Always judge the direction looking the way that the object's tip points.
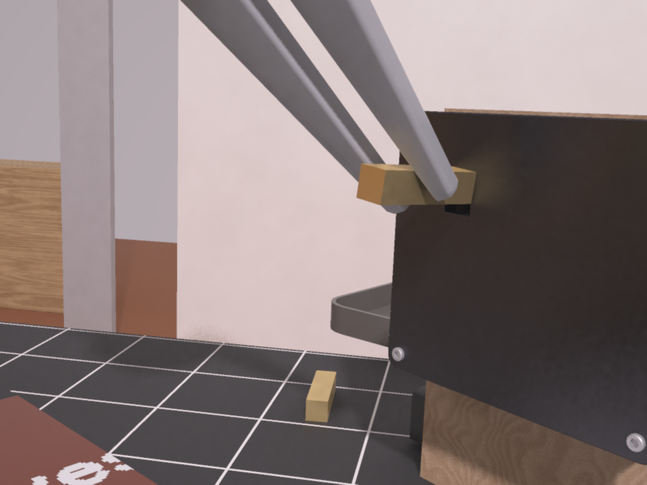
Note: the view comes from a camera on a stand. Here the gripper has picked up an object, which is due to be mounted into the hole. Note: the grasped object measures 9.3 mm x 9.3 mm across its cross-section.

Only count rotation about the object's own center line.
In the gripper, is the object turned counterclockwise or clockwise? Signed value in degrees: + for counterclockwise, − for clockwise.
-25
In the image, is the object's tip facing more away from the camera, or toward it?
away
